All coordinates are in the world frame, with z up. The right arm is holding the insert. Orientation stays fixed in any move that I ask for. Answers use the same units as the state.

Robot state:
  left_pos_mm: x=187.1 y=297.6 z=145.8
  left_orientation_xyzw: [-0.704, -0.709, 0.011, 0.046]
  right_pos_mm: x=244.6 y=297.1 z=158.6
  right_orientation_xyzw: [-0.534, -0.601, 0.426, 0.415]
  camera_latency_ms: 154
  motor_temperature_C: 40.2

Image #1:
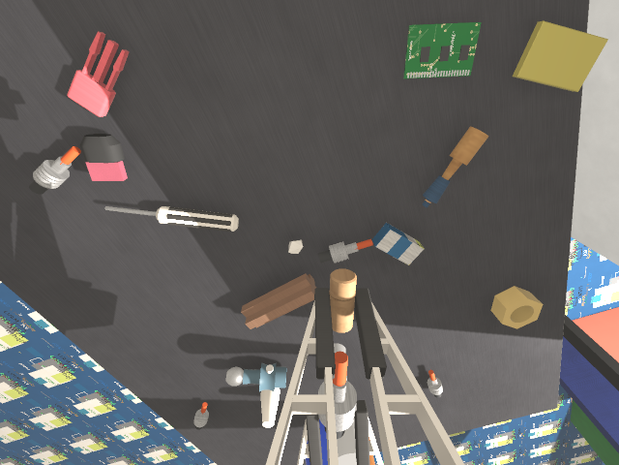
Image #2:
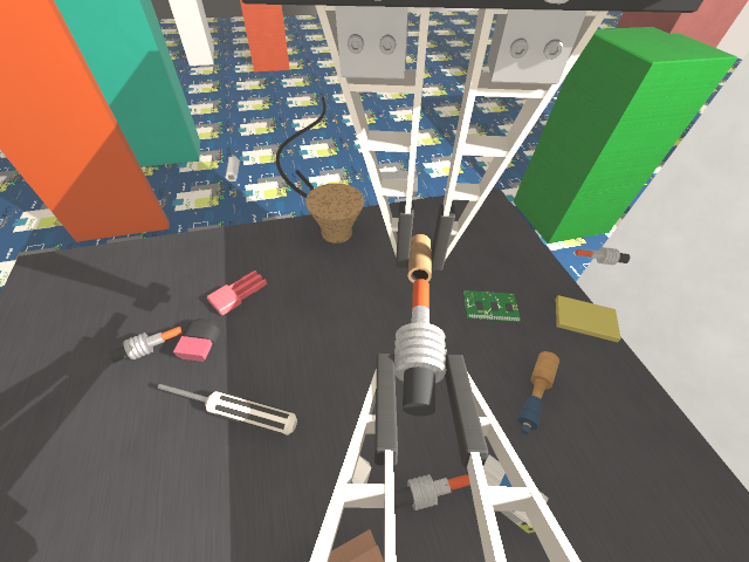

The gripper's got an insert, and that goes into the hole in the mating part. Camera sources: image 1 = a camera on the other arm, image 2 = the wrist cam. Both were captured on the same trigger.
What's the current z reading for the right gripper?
158.6
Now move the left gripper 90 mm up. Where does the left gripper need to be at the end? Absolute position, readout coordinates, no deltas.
x=187.1 y=297.6 z=235.8
